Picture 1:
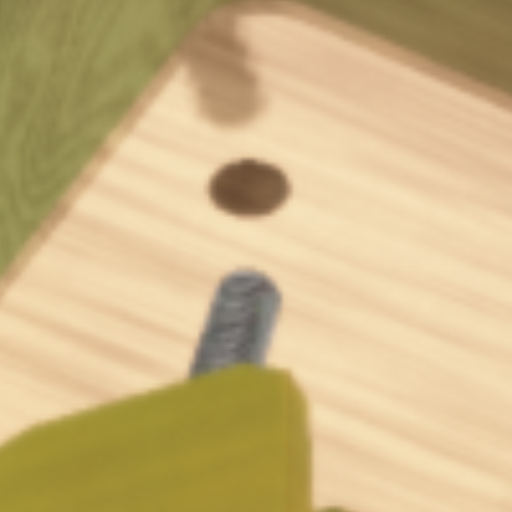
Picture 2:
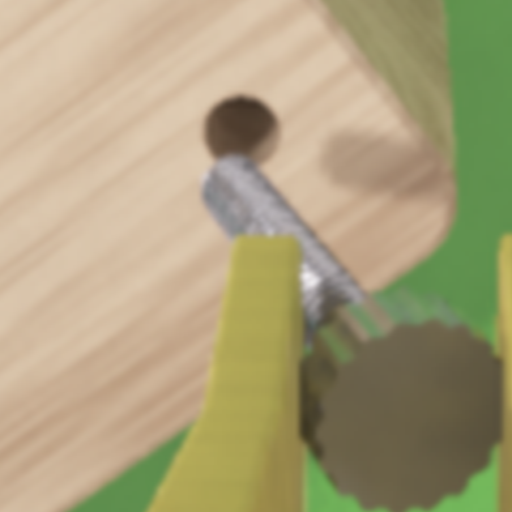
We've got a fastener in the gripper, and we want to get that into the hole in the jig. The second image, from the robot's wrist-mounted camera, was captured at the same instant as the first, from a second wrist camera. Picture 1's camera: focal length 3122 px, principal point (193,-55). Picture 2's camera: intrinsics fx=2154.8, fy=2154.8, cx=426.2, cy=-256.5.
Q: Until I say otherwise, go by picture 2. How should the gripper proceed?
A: Swing the fastener's back end 20° left and 5° away from the camera, pivoting on its leading end. Then slide it straight in.

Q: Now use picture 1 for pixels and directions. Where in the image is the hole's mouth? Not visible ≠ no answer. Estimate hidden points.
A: (249,189)

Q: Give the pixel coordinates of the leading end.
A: (249,297)

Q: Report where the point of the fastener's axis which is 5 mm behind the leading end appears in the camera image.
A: (235,339)

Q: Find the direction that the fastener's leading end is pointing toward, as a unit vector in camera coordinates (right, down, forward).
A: [0.17, -0.37, 0.91]

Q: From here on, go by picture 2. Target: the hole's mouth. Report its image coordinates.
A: (241,132)

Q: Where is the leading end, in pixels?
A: (230,186)

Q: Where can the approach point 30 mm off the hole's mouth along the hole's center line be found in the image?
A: (196,348)

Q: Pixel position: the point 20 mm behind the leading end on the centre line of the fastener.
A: (340,323)

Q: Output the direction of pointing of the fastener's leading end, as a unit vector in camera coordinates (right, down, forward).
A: [-0.36, -0.16, 0.92]

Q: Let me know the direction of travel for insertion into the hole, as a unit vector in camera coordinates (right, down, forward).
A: [-0.01, -0.17, 0.98]

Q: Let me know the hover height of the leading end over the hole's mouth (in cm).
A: 0.87

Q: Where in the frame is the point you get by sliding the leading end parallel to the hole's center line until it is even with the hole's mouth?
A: (241,133)

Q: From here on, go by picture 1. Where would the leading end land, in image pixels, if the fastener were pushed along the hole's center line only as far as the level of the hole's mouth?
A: (250,188)

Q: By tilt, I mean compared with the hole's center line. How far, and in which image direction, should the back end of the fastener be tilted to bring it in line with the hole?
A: 8° to the right

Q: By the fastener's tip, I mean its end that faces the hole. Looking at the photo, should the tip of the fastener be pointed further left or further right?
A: It should be pointed further left.
